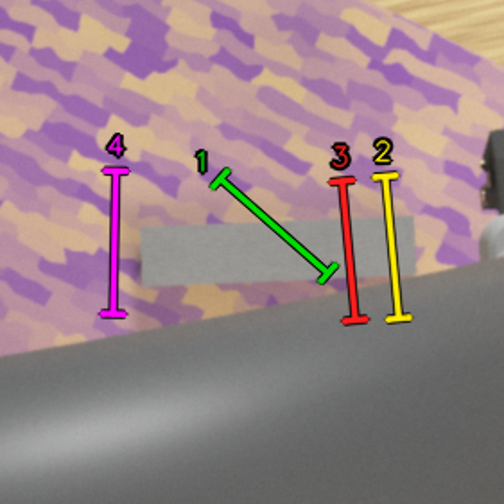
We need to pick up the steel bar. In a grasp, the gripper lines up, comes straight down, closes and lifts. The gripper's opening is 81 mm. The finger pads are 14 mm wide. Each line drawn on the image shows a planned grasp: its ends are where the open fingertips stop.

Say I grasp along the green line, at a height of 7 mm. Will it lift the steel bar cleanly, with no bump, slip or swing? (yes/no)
no
